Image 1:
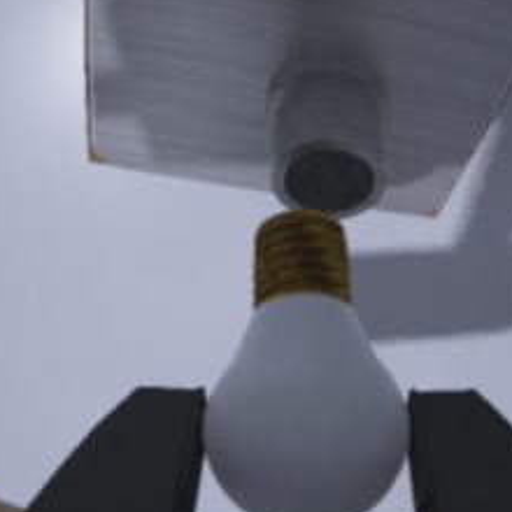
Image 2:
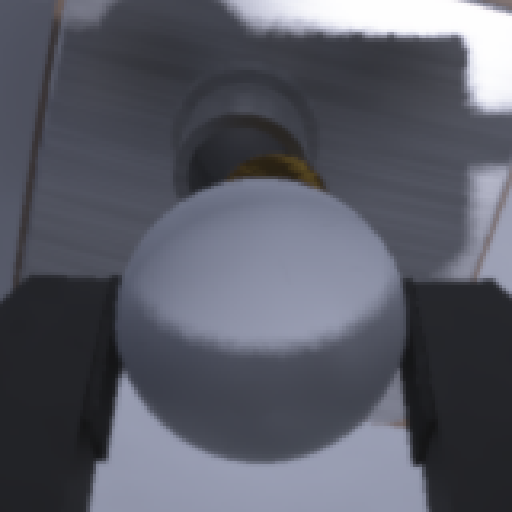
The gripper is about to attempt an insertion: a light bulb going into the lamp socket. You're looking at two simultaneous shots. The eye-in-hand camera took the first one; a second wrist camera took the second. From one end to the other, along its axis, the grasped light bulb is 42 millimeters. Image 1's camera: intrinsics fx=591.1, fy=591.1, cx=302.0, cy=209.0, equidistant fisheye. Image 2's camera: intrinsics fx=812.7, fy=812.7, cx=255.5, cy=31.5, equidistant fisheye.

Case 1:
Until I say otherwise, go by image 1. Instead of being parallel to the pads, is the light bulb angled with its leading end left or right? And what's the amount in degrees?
left, 2°

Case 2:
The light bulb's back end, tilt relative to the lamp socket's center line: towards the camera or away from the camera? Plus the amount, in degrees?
away, 3°

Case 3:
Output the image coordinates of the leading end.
(300, 235)

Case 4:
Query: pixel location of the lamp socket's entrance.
(329, 183)

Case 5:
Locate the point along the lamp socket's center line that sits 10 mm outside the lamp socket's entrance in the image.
(330, 232)

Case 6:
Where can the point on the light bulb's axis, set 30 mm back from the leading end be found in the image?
(306, 433)

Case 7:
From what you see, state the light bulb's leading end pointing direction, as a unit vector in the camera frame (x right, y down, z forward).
[-0.03, -0.79, 0.61]

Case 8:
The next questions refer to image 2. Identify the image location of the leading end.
(274, 205)

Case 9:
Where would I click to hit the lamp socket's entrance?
(241, 178)

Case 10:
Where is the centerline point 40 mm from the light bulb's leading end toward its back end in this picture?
(253, 383)

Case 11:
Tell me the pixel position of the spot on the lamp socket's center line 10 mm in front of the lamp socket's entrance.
(238, 208)

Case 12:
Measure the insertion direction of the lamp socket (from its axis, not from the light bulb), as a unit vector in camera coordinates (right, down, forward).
[0.02, -0.20, 0.98]

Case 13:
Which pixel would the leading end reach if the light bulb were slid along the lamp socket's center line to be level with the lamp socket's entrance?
(274, 174)

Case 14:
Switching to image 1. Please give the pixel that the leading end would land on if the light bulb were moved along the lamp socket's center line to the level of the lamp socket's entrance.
(301, 185)

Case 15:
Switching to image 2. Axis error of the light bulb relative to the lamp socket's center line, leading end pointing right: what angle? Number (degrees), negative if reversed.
+3

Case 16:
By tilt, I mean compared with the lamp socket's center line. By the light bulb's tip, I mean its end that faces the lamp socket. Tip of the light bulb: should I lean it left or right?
Left.

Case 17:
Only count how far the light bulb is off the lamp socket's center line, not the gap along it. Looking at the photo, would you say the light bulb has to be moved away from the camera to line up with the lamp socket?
Yes
